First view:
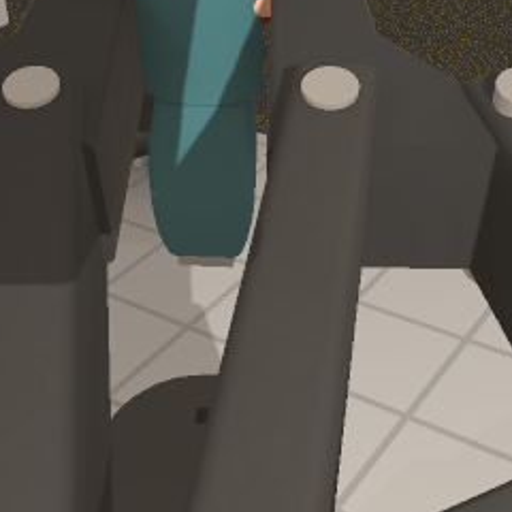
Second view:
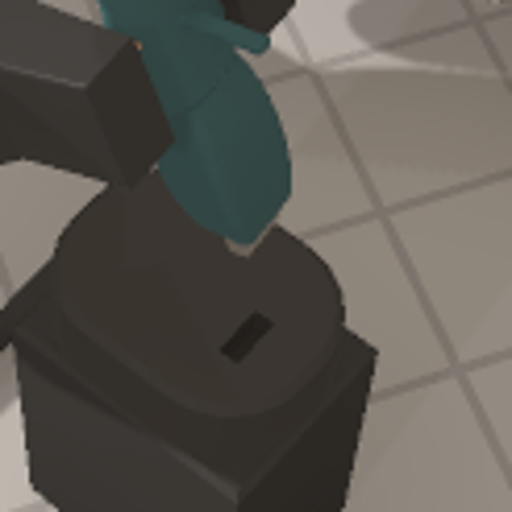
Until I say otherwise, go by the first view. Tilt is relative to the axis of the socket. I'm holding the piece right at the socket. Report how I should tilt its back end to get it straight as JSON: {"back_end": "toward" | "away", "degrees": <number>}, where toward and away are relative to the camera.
{"back_end": "away", "degrees": 17.3}
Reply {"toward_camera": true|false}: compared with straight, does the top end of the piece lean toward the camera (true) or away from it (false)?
{"toward_camera": true}
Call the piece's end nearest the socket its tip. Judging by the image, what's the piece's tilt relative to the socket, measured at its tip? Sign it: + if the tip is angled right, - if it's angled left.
-2.8°
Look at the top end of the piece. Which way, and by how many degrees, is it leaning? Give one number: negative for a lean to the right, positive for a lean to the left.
-2.8°
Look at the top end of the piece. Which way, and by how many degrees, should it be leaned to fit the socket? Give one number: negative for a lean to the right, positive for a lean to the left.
+2.8°
